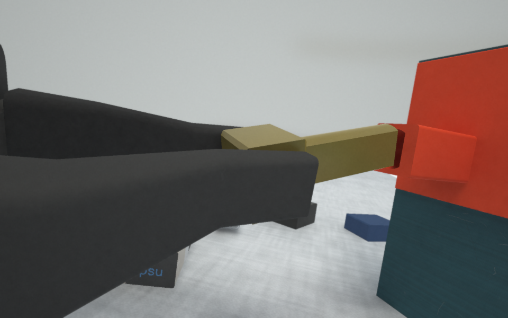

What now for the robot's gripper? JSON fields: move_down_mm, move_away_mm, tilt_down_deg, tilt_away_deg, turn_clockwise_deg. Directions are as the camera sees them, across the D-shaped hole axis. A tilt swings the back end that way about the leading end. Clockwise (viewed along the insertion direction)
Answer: {"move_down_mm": 1.0, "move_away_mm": 5.0, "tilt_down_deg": -15, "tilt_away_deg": -1, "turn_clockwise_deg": -9}
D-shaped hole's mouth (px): (392, 148)
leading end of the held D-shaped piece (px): (387, 145)
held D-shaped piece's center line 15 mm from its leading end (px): (347, 152)
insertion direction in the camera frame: [0.91, 0.09, 0.41]
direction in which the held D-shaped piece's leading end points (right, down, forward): [0.92, -0.16, 0.36]
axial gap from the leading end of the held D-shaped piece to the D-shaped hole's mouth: 8 mm
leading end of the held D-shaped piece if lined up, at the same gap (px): (374, 146)
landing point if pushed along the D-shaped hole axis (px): (405, 147)
